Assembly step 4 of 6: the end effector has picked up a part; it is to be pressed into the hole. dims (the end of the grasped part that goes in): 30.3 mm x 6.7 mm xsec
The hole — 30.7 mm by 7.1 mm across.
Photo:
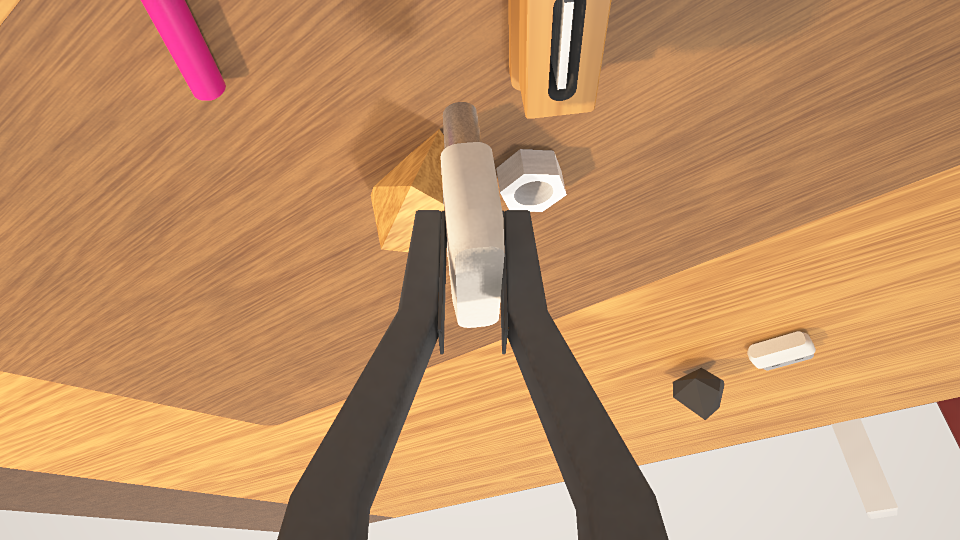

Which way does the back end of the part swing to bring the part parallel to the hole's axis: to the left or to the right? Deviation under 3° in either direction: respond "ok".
ok
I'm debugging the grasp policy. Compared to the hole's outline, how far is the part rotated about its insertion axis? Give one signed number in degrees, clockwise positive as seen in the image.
4°
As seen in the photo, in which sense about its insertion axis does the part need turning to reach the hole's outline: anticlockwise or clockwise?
anticlockwise
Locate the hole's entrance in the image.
(565, 51)
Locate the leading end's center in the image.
(460, 154)
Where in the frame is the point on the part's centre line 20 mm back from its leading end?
(471, 233)
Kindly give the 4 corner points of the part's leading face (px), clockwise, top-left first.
(441, 103), (477, 100), (476, 196), (447, 198)
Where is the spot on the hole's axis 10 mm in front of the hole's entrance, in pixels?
(573, 82)
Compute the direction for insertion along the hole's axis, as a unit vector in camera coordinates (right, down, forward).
[-0.10, -0.86, 0.51]
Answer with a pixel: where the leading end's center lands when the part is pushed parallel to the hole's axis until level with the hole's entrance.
(451, 70)
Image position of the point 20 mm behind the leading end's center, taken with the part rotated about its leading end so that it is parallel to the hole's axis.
(469, 233)
